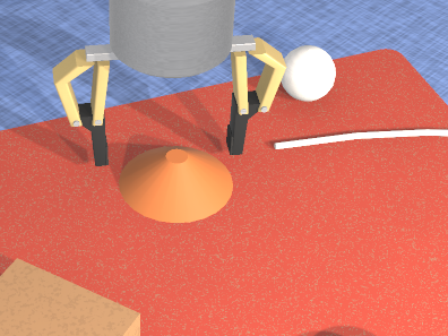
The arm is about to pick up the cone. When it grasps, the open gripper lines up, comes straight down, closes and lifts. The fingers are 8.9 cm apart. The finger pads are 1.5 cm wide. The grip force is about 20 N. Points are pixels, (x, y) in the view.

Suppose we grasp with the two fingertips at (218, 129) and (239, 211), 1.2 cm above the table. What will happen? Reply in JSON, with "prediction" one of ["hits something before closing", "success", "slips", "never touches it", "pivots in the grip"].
{"prediction": "never touches it"}
